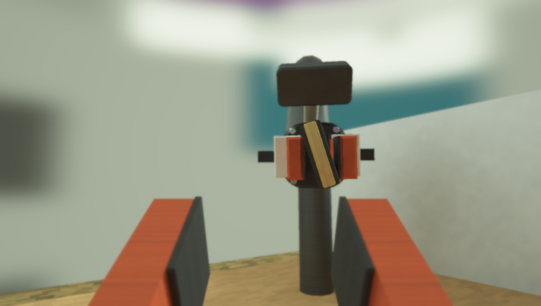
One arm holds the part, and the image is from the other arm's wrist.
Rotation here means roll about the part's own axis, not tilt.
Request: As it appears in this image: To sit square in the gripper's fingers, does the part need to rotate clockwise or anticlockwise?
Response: clockwise
